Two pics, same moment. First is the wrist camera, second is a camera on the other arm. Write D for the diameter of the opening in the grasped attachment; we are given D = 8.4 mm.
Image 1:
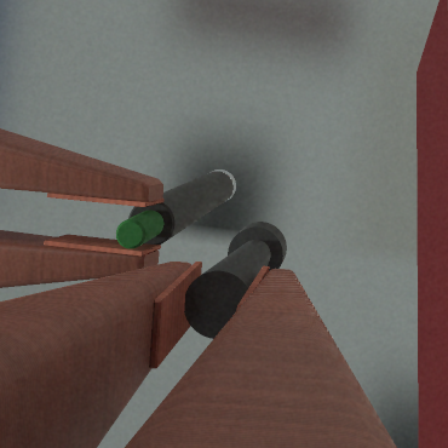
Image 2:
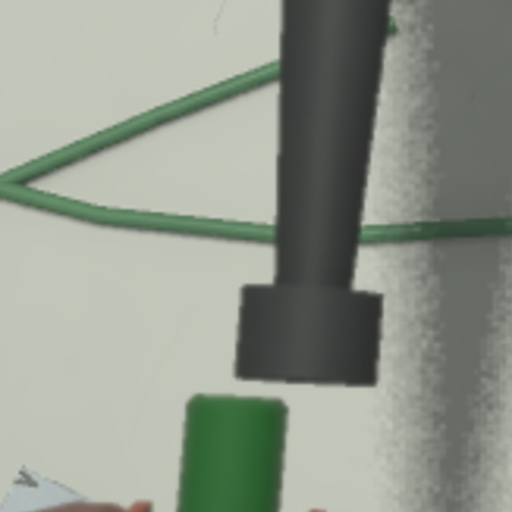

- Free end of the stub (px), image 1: x=130, y=234
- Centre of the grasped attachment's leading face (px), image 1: x=260, y=247
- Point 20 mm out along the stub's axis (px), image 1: x=102, y=249
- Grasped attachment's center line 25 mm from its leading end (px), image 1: x=244, y=269
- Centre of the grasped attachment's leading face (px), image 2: x=305, y=383
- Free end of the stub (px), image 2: x=238, y=396
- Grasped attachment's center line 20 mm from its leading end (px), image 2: x=322, y=177
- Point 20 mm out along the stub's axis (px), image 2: x=260, y=143
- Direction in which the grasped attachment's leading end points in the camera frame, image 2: [-0.05, 0.99, -0.16]
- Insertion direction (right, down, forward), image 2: [-0.05, 0.99, -0.16]
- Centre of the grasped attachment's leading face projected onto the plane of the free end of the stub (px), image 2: x=304, y=403
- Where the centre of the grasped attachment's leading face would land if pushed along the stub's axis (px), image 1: x=261, y=246
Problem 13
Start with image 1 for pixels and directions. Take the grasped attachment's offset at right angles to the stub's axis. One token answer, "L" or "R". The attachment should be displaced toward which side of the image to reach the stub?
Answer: L
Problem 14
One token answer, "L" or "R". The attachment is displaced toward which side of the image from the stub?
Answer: R
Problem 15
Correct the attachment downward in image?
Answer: No
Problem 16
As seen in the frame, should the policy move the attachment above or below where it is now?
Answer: Above
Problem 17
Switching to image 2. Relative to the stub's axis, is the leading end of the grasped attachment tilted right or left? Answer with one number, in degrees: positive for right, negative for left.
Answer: 0
